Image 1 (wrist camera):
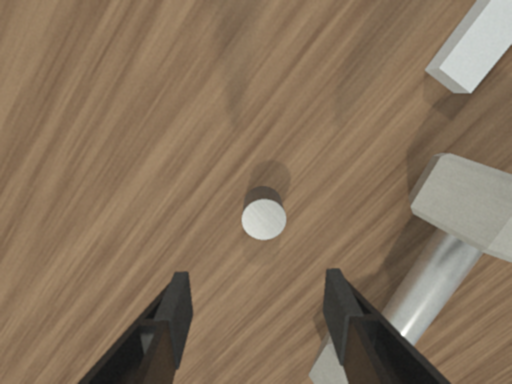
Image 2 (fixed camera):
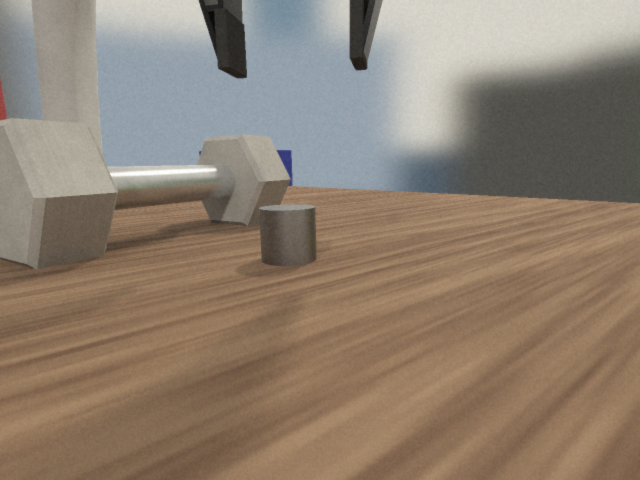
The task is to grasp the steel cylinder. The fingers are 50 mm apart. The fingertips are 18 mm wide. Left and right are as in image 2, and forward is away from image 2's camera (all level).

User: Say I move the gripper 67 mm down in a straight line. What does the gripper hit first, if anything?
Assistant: Nothing
